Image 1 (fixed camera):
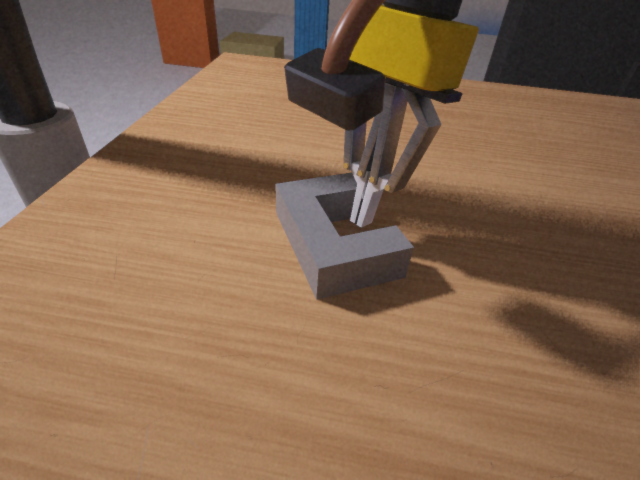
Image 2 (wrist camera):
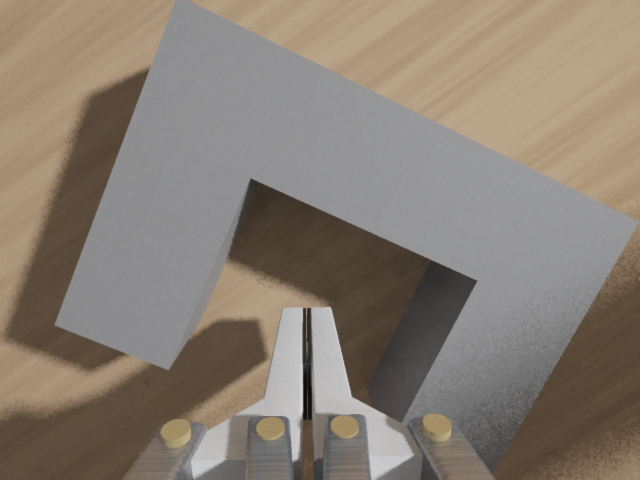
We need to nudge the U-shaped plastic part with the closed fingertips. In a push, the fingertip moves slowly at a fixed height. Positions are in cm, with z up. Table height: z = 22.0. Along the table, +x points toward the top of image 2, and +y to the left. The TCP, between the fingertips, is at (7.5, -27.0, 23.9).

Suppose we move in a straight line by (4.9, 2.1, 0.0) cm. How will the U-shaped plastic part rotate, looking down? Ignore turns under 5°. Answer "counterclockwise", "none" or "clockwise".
clockwise

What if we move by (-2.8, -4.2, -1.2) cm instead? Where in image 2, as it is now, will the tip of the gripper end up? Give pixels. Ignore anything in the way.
(445, 401)
